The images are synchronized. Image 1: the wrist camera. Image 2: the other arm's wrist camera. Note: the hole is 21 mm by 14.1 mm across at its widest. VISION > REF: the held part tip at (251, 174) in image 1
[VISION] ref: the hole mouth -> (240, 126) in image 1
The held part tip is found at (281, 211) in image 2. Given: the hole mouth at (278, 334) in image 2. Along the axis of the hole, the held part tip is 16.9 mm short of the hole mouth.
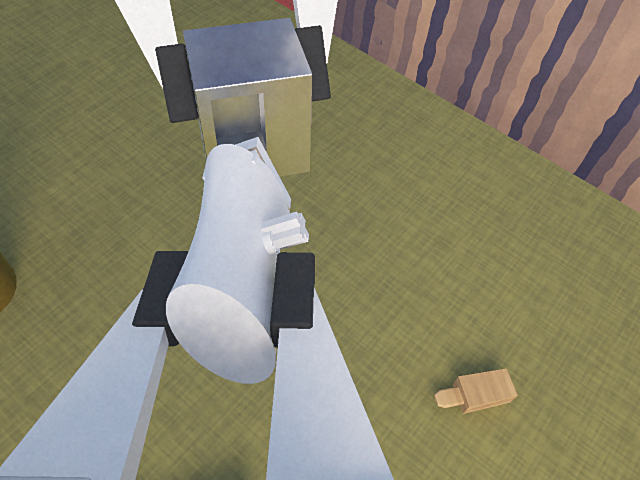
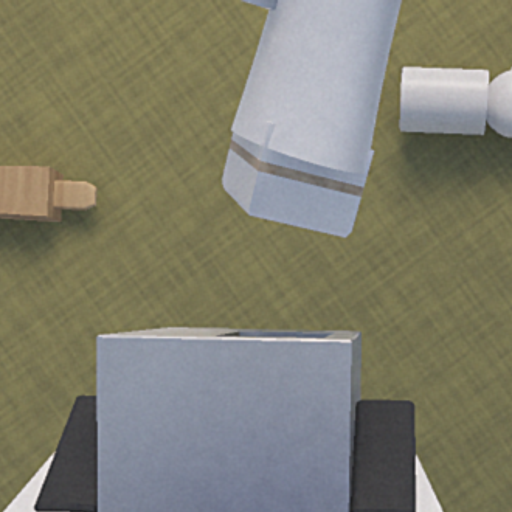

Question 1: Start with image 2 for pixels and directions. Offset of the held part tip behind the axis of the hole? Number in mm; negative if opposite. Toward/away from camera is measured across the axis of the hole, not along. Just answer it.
2.0
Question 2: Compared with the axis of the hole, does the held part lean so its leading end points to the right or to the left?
Left
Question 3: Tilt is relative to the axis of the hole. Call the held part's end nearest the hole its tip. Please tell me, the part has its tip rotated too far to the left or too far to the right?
Too far to the left.
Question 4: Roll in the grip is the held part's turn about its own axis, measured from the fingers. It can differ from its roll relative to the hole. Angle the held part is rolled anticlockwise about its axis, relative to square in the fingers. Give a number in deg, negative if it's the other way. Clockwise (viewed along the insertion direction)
22
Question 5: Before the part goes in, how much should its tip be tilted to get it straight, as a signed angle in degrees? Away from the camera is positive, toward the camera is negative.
-13°
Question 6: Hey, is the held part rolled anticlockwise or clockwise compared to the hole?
Anticlockwise
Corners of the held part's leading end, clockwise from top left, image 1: (211, 152), (258, 136), (289, 195), (245, 209)
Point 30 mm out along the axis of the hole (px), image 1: (260, 206)
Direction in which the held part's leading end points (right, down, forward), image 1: [0.01, -0.66, 0.75]
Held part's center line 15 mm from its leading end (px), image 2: (309, 102)
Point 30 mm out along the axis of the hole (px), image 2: (281, 111)
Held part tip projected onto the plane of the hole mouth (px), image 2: (280, 334)
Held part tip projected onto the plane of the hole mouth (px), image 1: (240, 132)
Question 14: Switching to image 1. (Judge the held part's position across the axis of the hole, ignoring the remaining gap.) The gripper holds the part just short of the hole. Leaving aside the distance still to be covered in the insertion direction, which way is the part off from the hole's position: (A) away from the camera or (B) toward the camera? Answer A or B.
A
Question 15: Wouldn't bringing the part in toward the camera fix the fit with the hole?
Yes
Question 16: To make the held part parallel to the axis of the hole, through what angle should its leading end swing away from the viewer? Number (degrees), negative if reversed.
-13
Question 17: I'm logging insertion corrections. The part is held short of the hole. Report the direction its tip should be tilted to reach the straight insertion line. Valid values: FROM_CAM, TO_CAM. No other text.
TO_CAM
